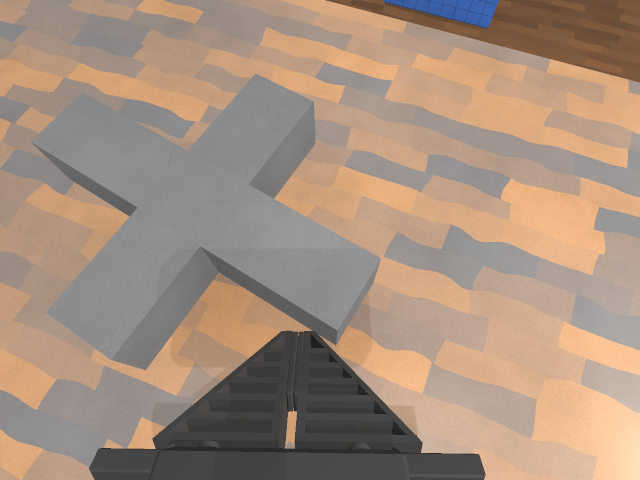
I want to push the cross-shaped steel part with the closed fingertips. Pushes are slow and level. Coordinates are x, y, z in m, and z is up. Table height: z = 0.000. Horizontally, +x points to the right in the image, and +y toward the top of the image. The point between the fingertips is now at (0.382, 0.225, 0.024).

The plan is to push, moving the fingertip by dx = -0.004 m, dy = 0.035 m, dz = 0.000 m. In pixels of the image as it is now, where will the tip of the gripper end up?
(289, 243)

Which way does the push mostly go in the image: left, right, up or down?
up

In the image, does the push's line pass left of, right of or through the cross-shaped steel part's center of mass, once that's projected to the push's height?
Right of it

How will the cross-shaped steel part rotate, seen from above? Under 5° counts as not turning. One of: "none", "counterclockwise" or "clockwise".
counterclockwise

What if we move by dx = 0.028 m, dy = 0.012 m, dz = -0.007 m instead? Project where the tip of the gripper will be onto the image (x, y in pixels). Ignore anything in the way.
(377, 309)

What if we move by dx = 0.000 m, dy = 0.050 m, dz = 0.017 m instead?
(298, 185)
